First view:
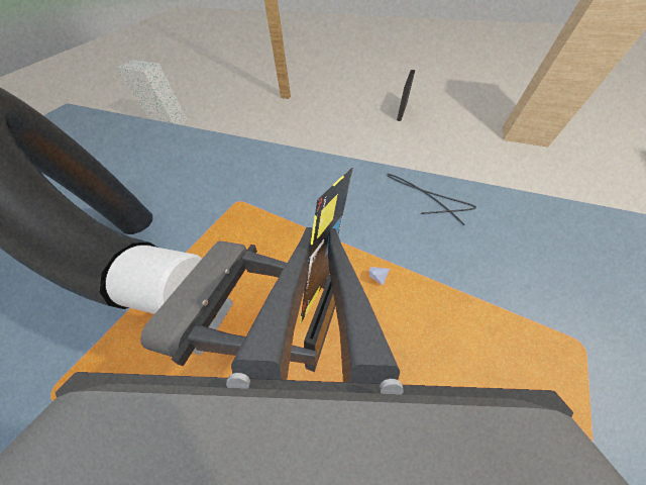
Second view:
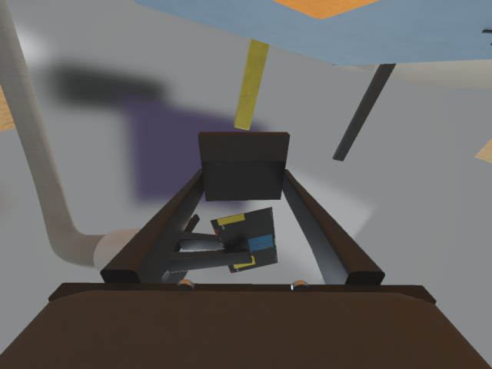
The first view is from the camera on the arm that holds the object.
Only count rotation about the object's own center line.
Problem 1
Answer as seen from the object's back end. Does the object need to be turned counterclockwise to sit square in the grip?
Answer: Yes

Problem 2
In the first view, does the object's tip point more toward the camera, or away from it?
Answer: Away
